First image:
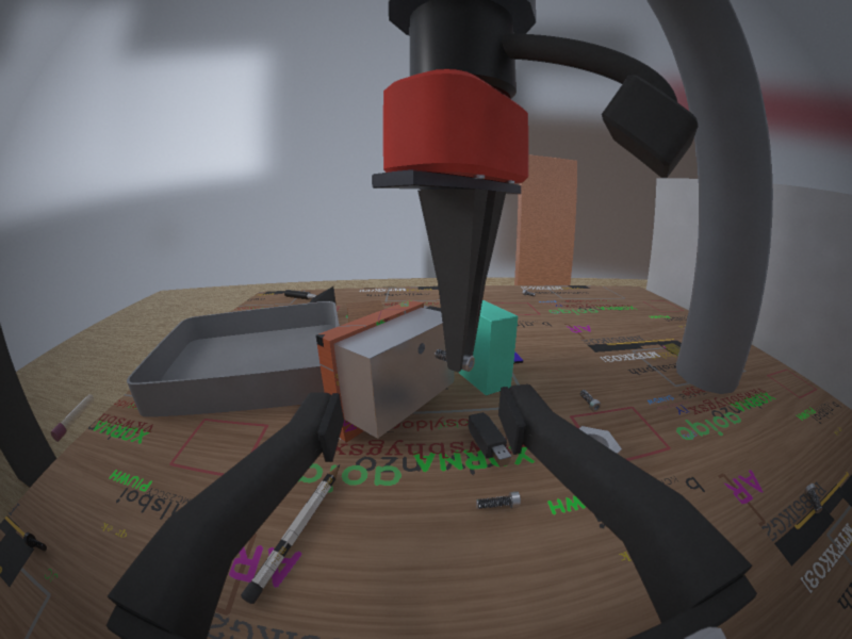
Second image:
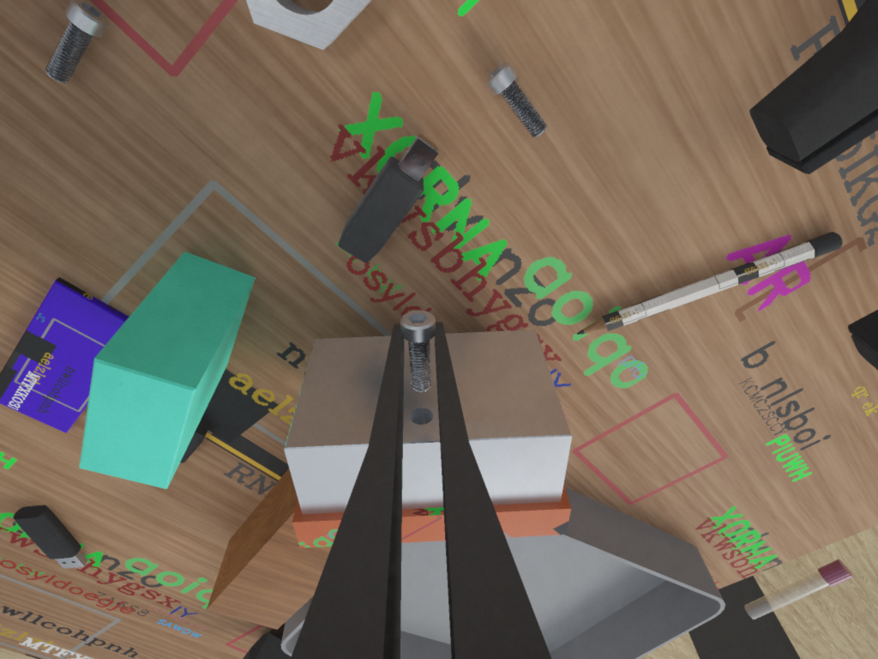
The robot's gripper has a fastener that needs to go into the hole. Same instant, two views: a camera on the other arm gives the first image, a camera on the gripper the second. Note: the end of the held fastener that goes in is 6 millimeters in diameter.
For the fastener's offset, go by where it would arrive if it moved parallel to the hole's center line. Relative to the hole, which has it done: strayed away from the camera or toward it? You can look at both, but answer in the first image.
toward

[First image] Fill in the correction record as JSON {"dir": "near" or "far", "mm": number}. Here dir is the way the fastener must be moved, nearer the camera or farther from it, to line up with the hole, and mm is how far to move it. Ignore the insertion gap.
{"dir": "far", "mm": 1}
